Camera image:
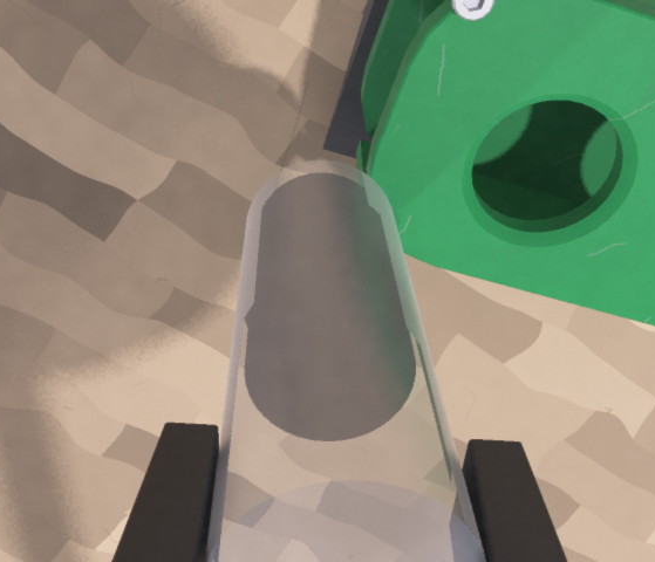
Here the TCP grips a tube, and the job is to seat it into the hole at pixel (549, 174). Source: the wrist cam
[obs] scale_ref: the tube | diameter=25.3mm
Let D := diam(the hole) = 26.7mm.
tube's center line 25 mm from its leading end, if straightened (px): (318, 318)
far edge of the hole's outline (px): (555, 236)
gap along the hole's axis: 11 mm
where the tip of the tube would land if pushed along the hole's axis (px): (320, 196)
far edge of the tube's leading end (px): (336, 284)
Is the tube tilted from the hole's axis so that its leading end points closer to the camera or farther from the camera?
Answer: farther
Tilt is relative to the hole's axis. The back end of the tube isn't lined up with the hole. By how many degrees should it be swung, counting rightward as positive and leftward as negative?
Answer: -4.1°
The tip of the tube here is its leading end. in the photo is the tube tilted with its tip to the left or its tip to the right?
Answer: left
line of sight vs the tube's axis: 23.9°
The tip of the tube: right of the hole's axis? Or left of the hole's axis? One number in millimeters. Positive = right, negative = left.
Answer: -40
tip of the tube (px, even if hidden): (320, 228)
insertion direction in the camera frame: [0.02, -0.58, 0.81]
